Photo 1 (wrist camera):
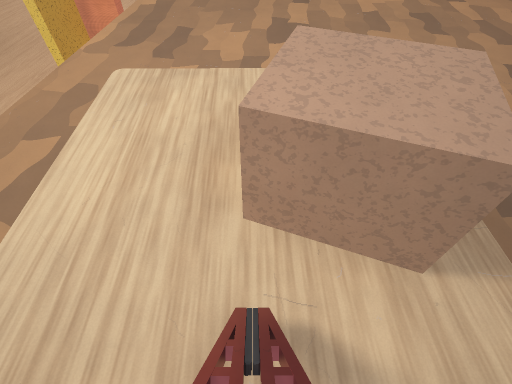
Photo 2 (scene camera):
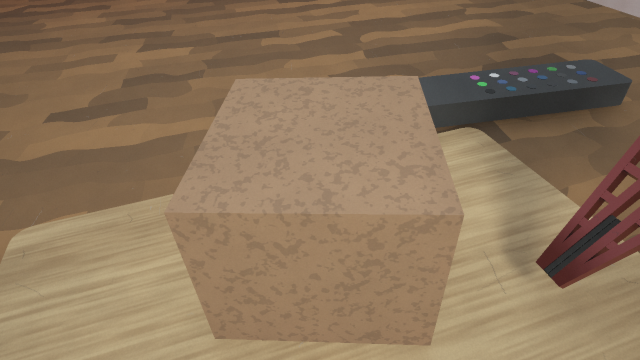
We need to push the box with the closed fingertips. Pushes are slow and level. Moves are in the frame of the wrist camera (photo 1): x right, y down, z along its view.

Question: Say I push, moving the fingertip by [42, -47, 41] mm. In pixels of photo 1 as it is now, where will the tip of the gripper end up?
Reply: [331, 192]

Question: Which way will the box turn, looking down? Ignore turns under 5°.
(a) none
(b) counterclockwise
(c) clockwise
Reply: a
